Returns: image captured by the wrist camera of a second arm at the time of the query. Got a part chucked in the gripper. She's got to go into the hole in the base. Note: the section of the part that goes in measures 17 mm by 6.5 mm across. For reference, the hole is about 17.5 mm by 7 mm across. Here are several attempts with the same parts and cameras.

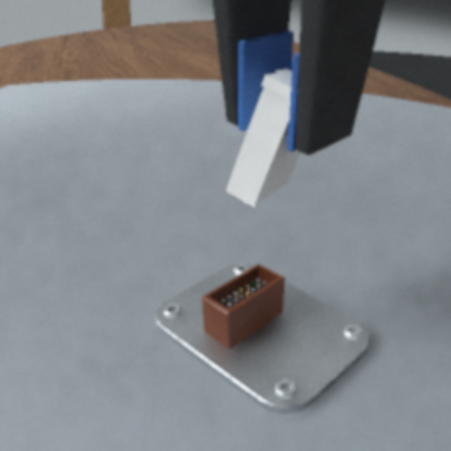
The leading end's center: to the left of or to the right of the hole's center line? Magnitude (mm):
3 mm right

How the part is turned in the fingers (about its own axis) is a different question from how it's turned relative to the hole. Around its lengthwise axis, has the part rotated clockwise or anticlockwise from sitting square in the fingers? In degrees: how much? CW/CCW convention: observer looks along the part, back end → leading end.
16° anticlockwise

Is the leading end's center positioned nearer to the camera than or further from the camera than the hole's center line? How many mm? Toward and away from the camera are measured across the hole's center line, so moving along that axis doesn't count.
1 mm nearer
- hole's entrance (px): (244, 286)

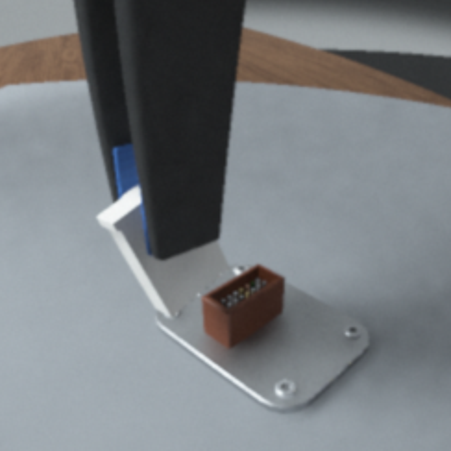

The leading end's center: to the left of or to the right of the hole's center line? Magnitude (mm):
12 mm left

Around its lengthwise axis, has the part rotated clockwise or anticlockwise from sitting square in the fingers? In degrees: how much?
8° anticlockwise

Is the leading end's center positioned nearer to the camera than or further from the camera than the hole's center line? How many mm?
9 mm nearer
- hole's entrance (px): (244, 286)

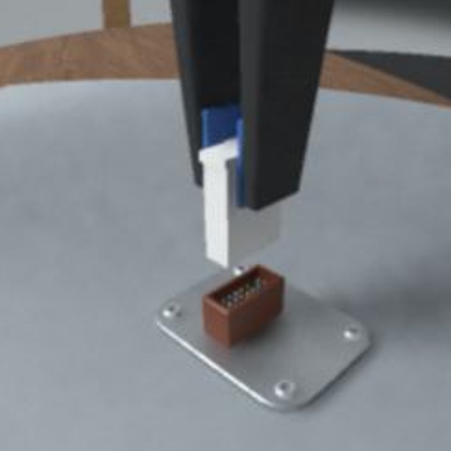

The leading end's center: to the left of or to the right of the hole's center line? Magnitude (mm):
0 mm

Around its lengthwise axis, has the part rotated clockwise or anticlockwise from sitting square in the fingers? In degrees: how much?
0°

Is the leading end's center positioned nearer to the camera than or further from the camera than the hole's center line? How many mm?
0 mm
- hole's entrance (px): (244, 286)
